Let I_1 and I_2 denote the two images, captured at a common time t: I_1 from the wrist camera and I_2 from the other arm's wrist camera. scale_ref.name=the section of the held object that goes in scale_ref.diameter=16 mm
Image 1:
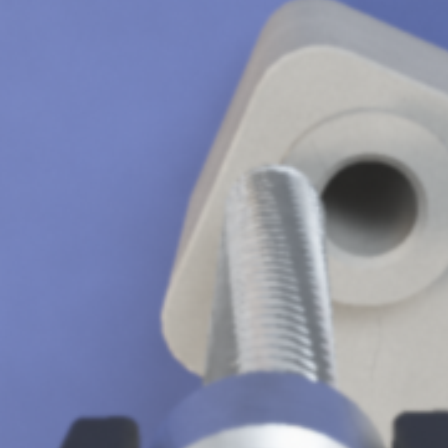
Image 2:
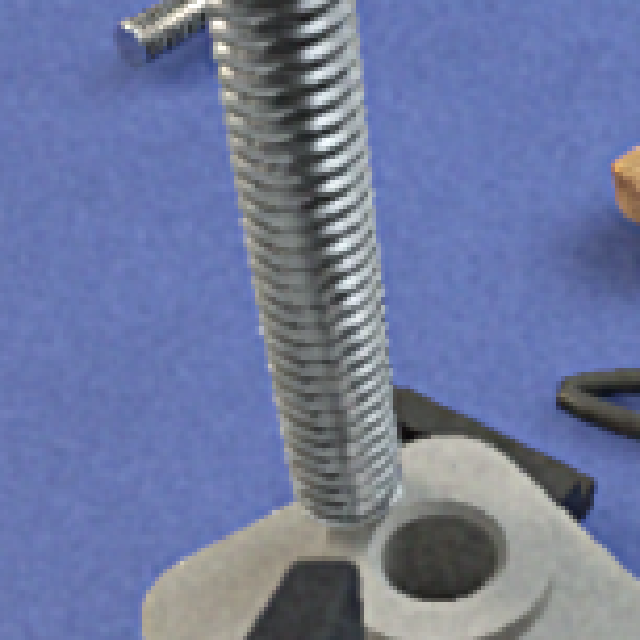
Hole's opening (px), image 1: (368, 211)
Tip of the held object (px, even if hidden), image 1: (273, 210)
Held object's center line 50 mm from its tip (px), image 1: (271, 334)
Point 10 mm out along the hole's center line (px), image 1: (372, 229)
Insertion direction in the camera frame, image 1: [0.01, -0.36, 0.93]
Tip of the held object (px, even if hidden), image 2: (348, 489)
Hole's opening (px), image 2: (438, 550)
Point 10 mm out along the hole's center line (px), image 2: (435, 500)
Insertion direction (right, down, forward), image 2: [-0.05, 0.69, 0.72]
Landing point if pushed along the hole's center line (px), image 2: (350, 505)
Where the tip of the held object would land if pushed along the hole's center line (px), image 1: (274, 205)
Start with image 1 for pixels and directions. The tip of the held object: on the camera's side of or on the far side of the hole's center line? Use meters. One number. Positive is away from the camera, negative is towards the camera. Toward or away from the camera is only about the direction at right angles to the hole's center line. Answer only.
-0.0027
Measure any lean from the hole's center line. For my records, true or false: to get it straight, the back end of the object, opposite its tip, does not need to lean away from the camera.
True
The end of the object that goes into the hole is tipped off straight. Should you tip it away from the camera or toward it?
away
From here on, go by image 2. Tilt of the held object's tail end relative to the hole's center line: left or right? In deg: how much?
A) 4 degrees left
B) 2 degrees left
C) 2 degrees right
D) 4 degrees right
B
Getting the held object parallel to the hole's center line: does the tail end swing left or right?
Right
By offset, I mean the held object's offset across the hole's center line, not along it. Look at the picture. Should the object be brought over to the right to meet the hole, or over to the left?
right
